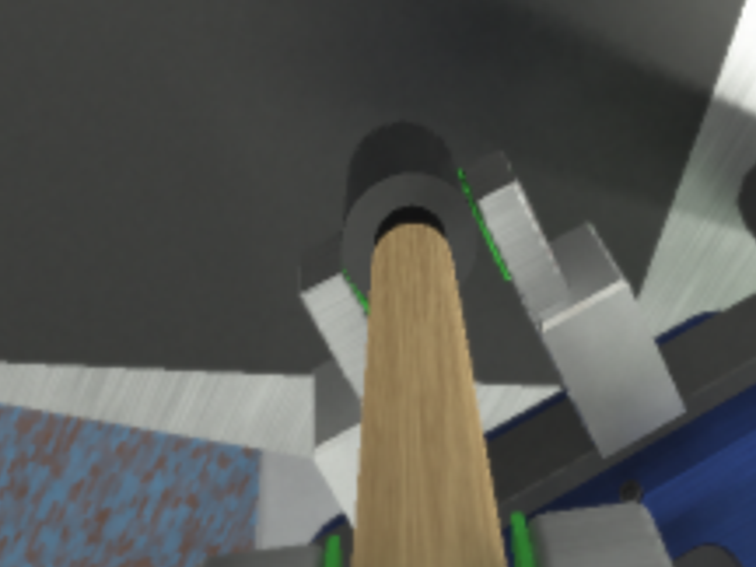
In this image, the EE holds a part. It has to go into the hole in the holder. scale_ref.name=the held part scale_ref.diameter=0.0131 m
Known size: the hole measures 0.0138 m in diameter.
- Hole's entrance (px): (410, 242)
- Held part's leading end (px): (412, 264)
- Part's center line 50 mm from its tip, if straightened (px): (437, 464)
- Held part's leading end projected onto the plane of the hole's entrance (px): (405, 216)

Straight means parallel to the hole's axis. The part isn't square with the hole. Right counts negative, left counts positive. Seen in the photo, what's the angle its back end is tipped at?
2°

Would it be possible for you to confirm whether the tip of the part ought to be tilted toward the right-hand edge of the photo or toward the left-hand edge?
It ought to be tilted toward the left-hand edge.

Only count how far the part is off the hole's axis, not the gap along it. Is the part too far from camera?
No

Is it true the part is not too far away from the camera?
Yes
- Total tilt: 2°
